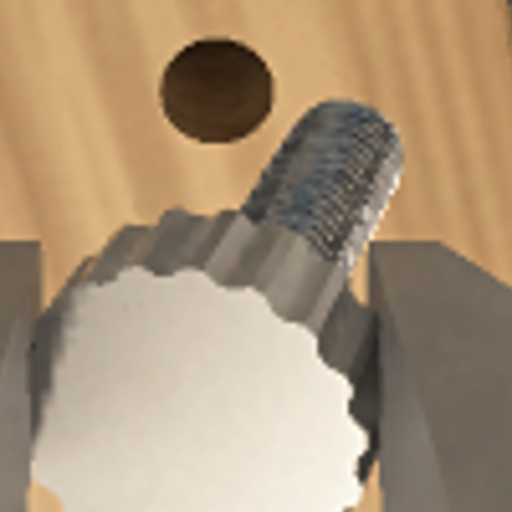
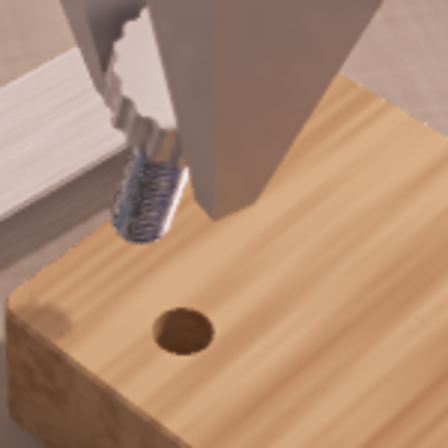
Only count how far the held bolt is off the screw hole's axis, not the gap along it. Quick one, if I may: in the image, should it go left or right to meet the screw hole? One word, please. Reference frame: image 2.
right
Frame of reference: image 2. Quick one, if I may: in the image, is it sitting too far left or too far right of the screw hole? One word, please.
left
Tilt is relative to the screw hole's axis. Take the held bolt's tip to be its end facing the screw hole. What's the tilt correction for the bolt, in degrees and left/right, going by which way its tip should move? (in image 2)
10° right
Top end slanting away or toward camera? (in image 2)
toward
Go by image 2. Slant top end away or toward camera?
away
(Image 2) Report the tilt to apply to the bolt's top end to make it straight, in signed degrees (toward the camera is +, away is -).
-14°
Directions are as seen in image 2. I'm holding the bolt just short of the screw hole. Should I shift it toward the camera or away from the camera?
I should shift it toward the camera.
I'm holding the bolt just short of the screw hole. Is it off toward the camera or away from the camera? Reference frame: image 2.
It's off away from the camera.
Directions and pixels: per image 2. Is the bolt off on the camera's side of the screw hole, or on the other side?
the other side
